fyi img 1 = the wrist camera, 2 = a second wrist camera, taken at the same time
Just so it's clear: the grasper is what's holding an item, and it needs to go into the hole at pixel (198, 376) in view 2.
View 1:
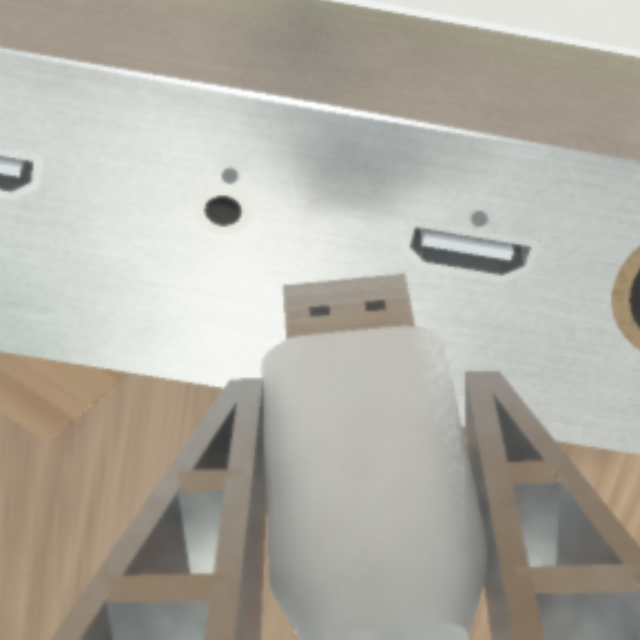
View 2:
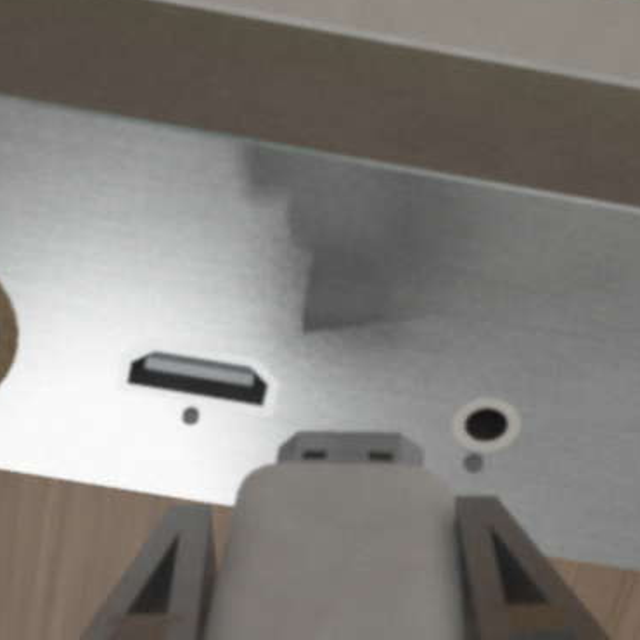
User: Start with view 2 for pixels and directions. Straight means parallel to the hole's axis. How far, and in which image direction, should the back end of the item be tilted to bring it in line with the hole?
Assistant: 6° to the right
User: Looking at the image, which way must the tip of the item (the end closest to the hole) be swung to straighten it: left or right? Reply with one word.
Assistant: left
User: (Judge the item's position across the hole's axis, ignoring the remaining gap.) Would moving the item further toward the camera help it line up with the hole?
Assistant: Yes
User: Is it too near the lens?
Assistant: No
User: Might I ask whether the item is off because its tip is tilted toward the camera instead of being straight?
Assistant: No
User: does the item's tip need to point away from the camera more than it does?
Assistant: no
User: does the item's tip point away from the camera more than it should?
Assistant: yes
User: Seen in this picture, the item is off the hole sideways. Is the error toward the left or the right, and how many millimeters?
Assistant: Toward the right, 15.3 mm
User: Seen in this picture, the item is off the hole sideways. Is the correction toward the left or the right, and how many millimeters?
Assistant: Toward the left, 15.3 mm
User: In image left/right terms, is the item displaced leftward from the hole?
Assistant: No
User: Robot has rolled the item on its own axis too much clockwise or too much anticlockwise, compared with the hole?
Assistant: anticlockwise
